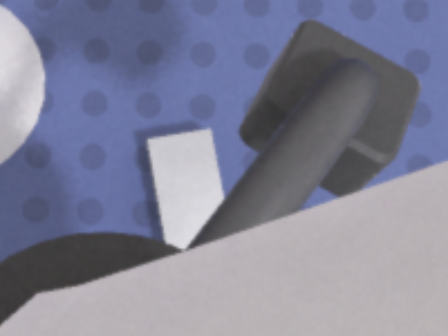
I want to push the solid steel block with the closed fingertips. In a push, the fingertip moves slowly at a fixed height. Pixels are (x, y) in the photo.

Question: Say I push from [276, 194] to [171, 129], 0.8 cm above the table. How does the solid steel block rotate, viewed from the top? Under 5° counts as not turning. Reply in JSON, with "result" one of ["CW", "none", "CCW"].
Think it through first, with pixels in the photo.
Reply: In the photo, it goes mostly left.
The center of mass is at [188, 196].
The push's line passes above the center of mass.
Pushing left, above the center of mass, turns it counterclockwise.
Answer: {"result": "CCW"}
